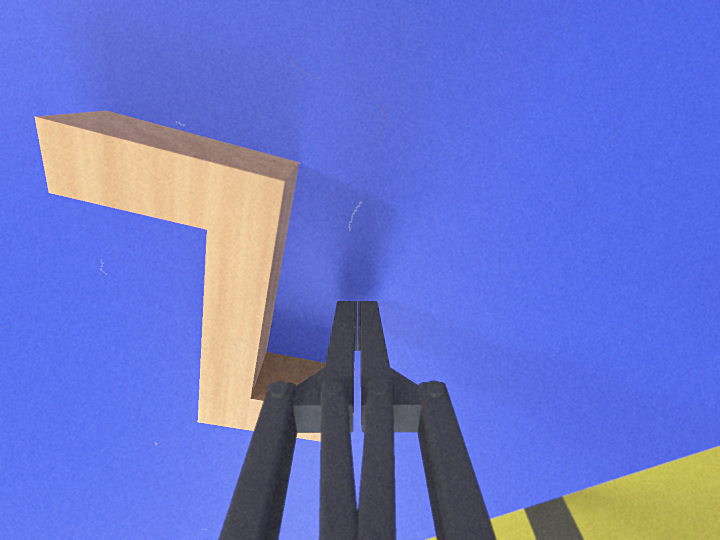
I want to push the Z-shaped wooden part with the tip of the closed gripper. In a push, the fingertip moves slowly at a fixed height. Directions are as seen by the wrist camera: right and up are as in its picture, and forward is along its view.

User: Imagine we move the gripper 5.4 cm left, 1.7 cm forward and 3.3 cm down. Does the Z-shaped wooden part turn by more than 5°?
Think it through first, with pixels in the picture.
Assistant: The push goes from [357, 312] to [240, 378].
In the picture, it goes mostly left.
The center of mass is at [243, 304]. Projected to the push's height, it's at [248, 295].
The push's line passes below the center of mass.
Pushing left, below the center of mass, turns it clockwise.
Answer: Yes
